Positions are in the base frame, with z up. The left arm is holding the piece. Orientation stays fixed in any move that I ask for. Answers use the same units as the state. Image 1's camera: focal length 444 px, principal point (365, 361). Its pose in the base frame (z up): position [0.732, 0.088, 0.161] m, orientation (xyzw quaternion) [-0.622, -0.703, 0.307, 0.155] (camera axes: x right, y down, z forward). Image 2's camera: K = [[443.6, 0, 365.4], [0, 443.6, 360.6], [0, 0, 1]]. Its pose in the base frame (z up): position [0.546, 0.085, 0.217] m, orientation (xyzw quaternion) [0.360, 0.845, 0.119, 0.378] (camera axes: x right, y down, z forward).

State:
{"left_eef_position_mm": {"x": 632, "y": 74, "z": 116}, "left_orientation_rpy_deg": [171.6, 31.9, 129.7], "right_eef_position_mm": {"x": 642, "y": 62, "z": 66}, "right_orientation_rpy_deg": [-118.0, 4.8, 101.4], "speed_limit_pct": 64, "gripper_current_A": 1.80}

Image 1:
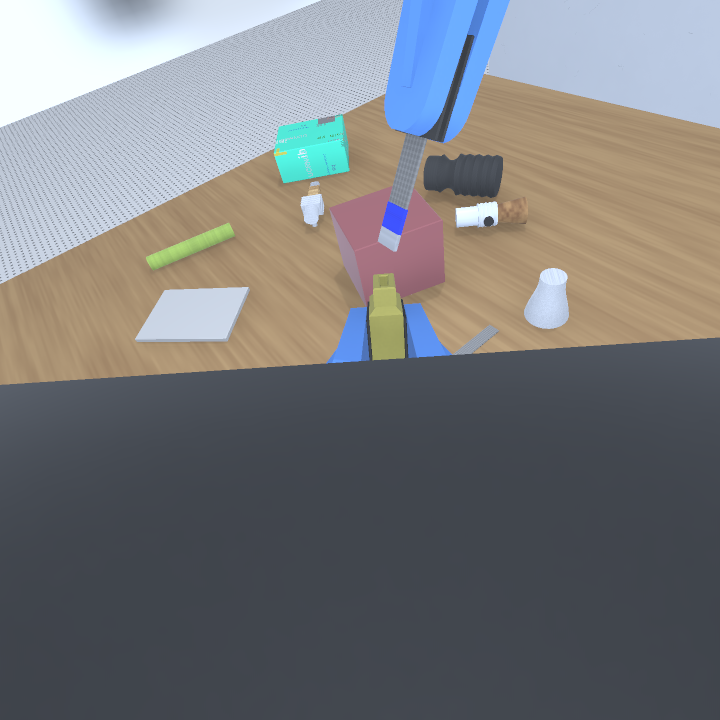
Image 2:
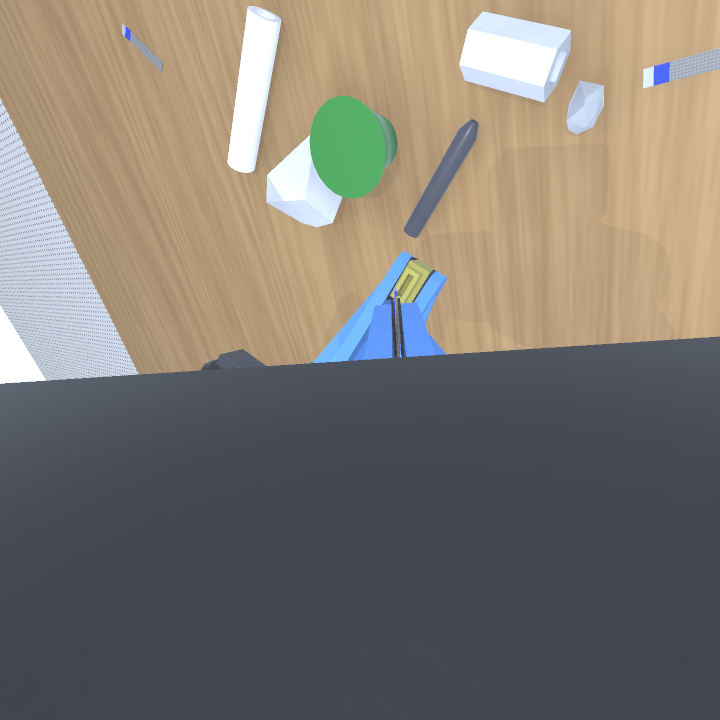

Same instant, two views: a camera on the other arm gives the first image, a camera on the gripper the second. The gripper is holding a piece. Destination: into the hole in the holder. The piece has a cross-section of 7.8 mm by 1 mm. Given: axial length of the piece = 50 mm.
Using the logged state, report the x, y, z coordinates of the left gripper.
{"x": 632, "y": 74, "z": 116}
